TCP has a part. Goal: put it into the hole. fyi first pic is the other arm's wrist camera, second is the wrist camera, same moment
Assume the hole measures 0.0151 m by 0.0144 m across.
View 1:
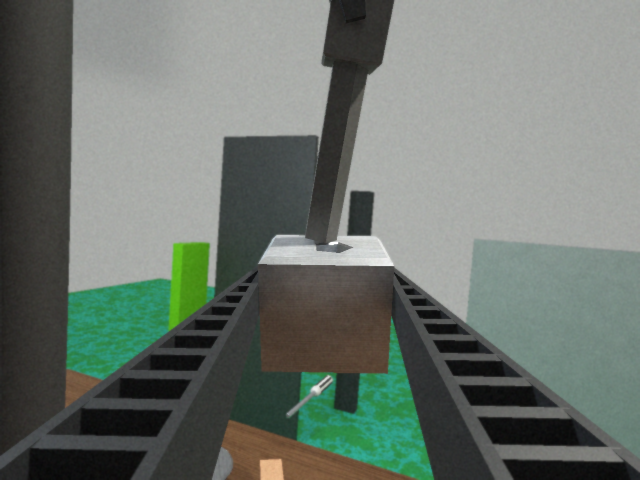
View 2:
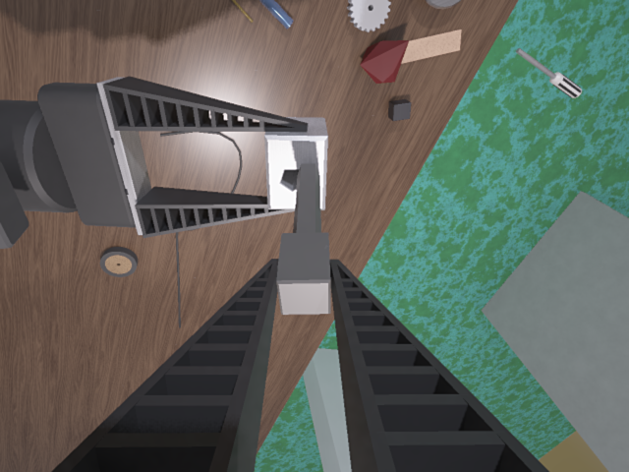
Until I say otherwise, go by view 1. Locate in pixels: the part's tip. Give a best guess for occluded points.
(319, 237)
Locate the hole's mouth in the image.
(331, 247)
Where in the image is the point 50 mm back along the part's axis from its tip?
(340, 117)
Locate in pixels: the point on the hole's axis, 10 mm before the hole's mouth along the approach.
(332, 222)
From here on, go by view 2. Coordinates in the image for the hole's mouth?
(292, 179)
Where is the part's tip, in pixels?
(308, 172)
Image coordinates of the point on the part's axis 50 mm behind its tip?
(307, 223)
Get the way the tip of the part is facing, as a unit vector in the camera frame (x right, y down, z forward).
[0.00, -0.65, 0.76]
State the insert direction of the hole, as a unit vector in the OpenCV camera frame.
[-0.02, -0.52, 0.85]
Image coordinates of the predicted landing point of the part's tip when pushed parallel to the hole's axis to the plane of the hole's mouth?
(308, 171)
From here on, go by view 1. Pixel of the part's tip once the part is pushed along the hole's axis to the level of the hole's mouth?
(319, 240)
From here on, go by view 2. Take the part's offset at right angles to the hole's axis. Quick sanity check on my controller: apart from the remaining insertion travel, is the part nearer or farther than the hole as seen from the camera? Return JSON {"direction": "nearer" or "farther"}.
{"direction": "nearer"}
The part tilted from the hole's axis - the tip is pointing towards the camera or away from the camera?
Towards
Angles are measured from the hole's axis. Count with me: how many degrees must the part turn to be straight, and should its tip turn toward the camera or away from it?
9.1 degrees, away from the camera.
